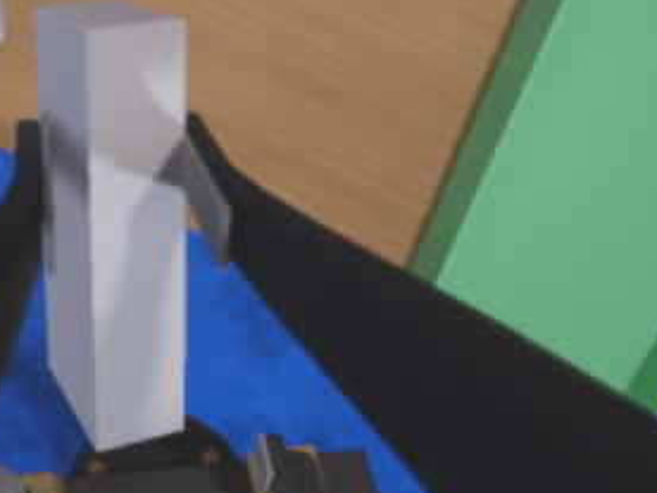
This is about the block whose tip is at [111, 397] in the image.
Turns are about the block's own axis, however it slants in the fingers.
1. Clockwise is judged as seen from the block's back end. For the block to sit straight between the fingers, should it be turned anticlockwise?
No

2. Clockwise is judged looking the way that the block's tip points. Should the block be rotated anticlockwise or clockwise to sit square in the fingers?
Clockwise

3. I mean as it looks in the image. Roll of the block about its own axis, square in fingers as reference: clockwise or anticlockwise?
Anticlockwise
